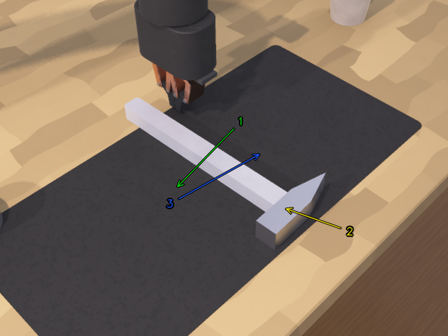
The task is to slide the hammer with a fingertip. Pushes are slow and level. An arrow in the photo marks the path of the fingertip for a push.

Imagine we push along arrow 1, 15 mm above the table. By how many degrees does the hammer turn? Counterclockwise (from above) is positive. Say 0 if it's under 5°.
40
